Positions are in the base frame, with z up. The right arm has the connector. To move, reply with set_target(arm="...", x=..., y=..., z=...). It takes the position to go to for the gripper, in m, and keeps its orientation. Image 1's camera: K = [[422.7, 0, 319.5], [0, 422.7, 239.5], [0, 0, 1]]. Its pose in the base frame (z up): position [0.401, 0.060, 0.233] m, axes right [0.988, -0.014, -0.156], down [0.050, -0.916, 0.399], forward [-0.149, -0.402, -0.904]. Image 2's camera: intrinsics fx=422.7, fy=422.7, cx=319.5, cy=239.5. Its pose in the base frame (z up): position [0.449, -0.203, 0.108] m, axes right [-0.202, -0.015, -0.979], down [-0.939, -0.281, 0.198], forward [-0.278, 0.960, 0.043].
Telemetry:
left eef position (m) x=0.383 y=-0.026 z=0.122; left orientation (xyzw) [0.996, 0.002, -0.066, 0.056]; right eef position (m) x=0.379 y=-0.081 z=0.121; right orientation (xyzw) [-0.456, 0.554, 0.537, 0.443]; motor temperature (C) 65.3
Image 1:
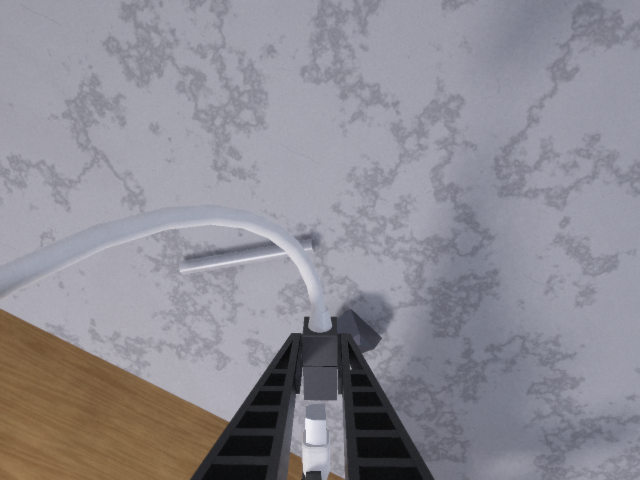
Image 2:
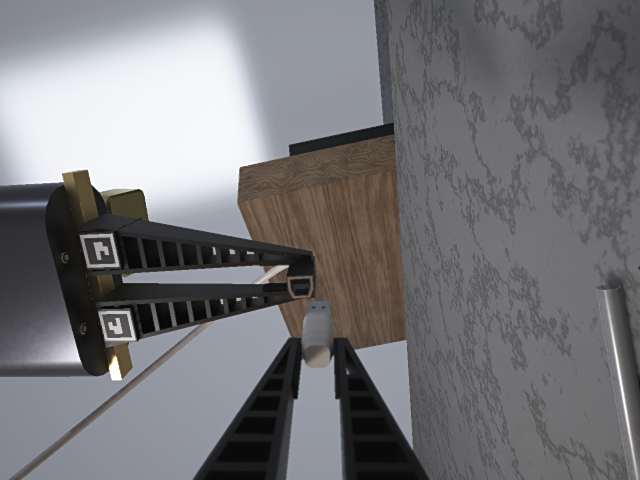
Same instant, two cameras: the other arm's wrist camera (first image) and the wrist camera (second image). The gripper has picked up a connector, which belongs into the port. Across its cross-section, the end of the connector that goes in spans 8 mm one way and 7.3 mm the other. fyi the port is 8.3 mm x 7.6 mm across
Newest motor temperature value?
65.3 C
